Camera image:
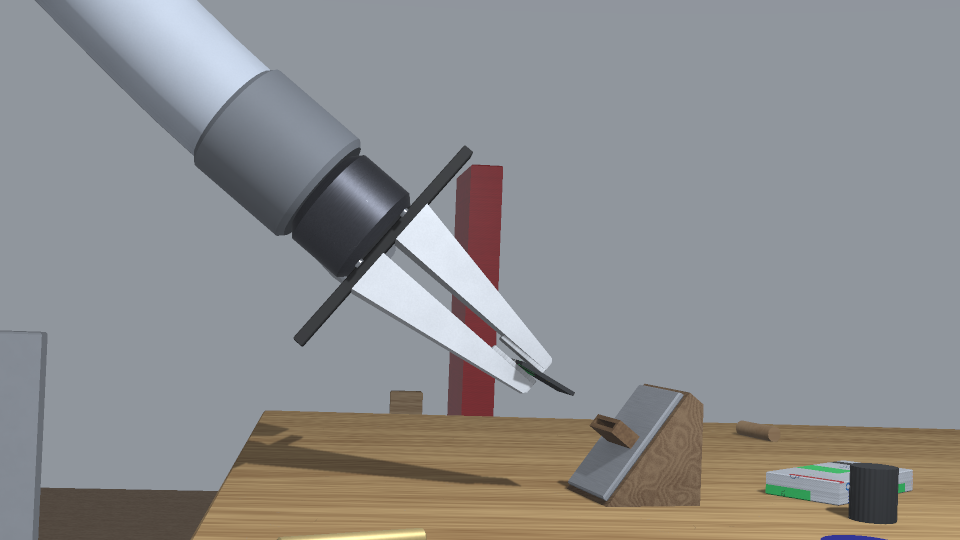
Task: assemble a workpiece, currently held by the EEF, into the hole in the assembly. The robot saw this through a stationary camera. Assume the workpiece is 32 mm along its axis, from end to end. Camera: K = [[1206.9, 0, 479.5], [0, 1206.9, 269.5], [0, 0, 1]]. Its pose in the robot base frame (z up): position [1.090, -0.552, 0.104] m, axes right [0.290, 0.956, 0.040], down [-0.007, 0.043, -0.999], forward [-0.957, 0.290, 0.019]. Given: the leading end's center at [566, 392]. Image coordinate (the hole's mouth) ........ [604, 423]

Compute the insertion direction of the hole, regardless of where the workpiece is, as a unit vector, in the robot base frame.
[0.00, 0.80, -0.60]
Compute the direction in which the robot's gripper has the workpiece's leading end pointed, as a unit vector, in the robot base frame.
[0.01, 0.88, -0.47]
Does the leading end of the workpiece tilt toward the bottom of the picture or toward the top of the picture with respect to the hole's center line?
Up
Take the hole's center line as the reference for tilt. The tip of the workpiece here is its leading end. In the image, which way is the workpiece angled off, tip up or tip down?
Tip up
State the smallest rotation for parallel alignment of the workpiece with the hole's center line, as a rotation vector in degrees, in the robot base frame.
[-9, 0, 0]
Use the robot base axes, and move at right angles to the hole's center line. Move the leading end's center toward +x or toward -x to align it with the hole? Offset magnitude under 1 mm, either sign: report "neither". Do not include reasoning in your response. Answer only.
-x
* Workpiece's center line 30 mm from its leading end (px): [518, 363]
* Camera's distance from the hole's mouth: 63.6 cm
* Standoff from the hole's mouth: 28.0 mm
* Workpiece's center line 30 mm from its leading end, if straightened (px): [523, 355]
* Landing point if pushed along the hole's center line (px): [605, 425]
